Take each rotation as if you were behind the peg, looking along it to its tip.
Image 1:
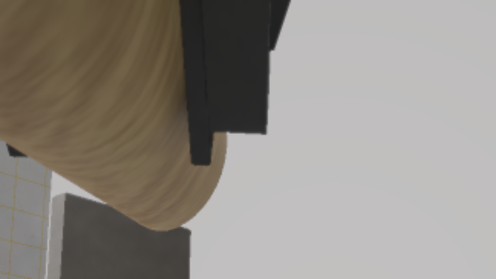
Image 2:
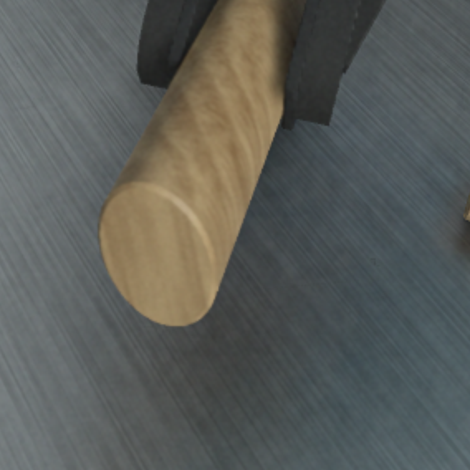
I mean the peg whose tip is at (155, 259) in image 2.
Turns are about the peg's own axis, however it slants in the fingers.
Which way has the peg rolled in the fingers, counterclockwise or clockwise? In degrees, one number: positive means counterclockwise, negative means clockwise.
-17
